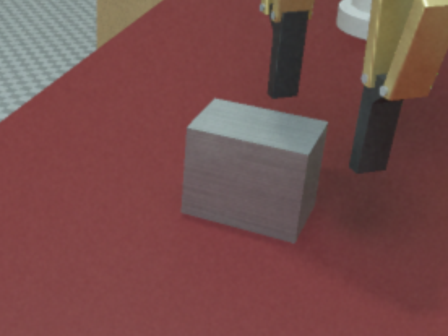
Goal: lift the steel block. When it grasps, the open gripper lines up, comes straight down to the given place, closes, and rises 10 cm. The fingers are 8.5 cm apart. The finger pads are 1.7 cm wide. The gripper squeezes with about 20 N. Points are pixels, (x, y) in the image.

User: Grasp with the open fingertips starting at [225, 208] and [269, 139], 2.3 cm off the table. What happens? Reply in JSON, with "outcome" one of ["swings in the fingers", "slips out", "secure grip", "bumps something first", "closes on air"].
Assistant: {"outcome": "secure grip"}
